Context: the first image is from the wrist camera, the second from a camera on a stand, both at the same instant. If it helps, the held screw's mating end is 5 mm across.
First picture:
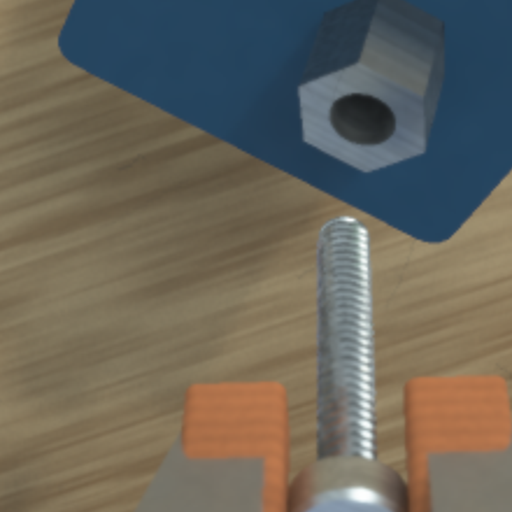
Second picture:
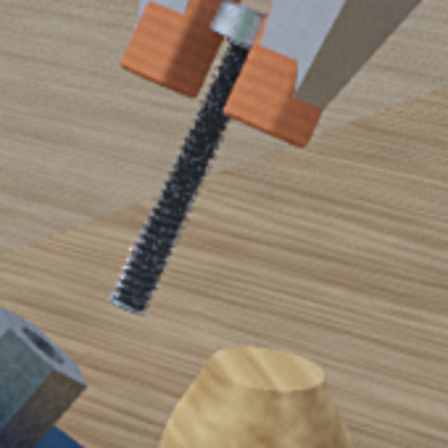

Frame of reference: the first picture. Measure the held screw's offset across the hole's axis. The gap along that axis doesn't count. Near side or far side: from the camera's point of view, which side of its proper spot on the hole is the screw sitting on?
Far side
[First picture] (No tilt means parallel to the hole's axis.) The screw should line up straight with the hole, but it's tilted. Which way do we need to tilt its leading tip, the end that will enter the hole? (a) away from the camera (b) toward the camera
b
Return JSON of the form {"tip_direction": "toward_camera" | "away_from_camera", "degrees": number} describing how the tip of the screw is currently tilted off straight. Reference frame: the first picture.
{"tip_direction": "away_from_camera", "degrees": 12}
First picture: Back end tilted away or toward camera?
toward
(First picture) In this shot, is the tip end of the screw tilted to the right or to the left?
It's tilted to the left.
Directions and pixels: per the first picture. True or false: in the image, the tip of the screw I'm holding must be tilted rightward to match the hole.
True
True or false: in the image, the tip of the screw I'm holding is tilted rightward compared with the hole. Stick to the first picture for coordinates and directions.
False
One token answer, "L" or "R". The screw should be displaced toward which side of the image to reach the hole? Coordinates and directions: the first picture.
L
